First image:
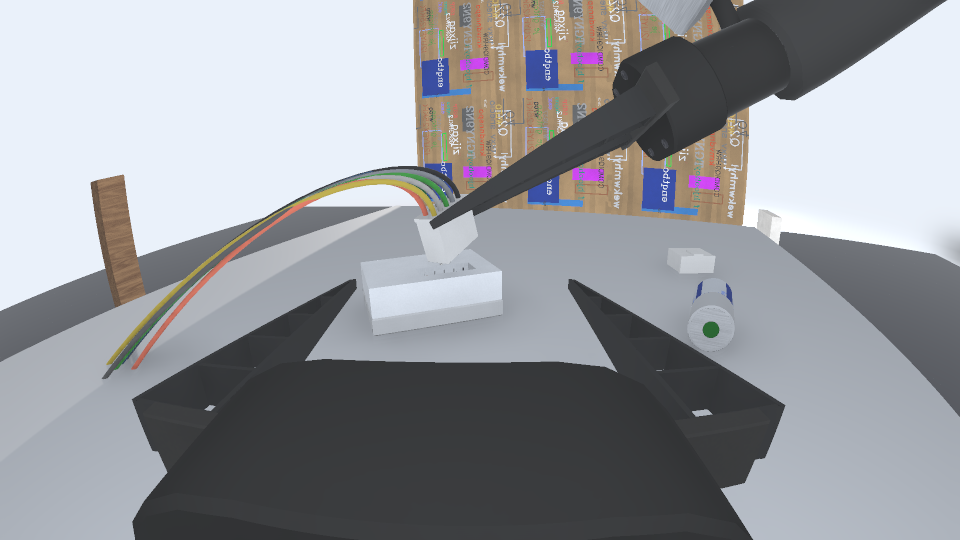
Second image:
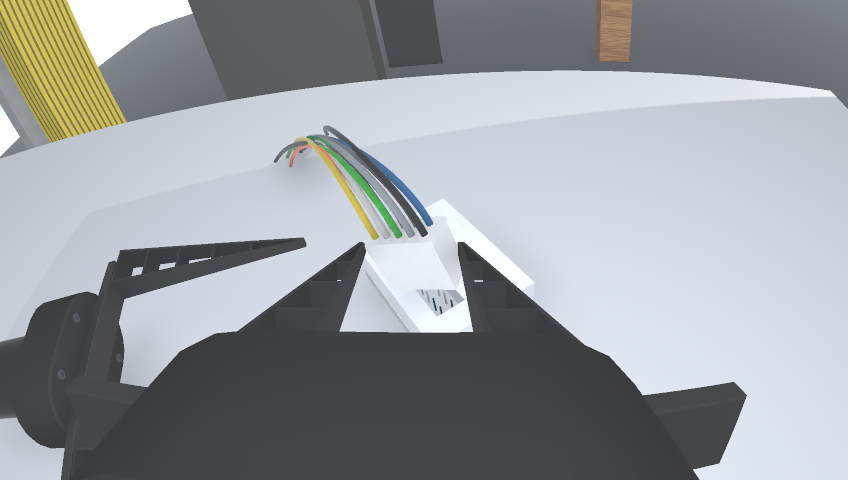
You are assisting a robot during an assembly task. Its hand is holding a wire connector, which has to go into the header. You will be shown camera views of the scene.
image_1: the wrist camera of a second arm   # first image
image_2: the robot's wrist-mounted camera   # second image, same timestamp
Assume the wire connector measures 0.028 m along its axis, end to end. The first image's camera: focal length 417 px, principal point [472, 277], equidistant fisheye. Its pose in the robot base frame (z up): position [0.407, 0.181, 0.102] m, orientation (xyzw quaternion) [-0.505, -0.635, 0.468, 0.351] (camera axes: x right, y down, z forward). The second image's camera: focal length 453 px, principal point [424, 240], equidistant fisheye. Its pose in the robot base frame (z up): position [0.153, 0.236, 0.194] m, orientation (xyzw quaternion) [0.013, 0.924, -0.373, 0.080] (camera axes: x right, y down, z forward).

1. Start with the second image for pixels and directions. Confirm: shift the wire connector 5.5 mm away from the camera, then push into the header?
No. Swing the wire connector's top 13° right and 10° toward the camera, pivoting on its lower end. Twist it 38° clockwise, as seen from its top. Then make that move, and guide it straight in.
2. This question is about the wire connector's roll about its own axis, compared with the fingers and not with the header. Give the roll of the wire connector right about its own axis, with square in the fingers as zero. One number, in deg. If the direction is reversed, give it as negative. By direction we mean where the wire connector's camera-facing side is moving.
-23
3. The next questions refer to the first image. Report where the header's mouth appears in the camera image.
[445, 268]
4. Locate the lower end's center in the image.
[453, 248]
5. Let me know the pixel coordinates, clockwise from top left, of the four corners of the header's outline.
[415, 268], [468, 262], [476, 268], [420, 276]
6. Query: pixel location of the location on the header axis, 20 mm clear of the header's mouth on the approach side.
[444, 236]
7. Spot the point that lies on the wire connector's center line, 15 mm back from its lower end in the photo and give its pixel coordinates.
[447, 226]
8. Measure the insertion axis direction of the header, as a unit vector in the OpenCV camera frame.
[0.03, 0.95, 0.32]
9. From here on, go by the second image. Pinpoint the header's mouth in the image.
[431, 285]
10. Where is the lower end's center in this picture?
[428, 277]
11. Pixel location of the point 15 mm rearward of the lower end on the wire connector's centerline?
[414, 253]
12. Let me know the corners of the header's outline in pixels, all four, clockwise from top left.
[400, 271], [426, 256], [464, 299], [436, 316]
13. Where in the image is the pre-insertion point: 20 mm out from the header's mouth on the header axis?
[424, 257]
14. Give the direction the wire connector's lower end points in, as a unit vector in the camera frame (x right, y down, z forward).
[0.40, 0.73, 0.56]
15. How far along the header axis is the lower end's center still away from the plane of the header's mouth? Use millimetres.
12.3 mm
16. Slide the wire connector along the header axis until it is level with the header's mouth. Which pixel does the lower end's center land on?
[432, 294]
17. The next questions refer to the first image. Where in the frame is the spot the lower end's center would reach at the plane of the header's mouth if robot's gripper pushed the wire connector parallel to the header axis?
[454, 268]
